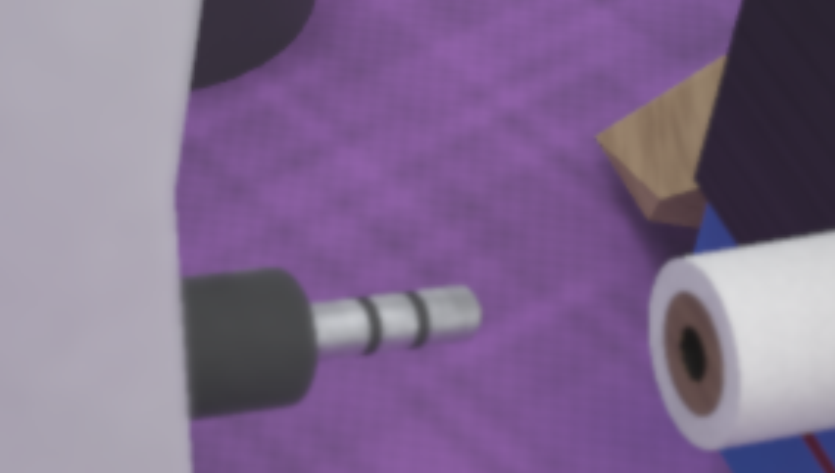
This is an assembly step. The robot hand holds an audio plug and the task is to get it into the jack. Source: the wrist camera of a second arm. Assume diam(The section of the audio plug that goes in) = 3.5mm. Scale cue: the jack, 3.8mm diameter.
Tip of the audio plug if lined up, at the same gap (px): (468, 393)
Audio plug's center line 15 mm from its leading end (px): (264, 338)
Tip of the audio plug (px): (468, 312)
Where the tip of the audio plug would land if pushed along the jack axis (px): (696, 274)

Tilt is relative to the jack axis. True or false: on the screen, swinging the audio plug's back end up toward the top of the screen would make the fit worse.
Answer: True

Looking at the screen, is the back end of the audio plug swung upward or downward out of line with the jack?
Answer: upward
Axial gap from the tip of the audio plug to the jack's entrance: 1.53 cm
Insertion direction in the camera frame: [0.97, -0.16, 0.17]
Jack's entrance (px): (693, 354)
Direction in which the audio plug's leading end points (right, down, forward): [0.90, -0.11, 0.43]

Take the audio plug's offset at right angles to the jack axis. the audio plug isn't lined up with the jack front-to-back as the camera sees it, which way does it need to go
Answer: back, away from the camera

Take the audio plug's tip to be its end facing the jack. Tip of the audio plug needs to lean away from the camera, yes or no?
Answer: No

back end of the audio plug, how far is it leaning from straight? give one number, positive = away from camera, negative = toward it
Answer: -16°
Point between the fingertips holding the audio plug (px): (21, 420)
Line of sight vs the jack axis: 65 degrees
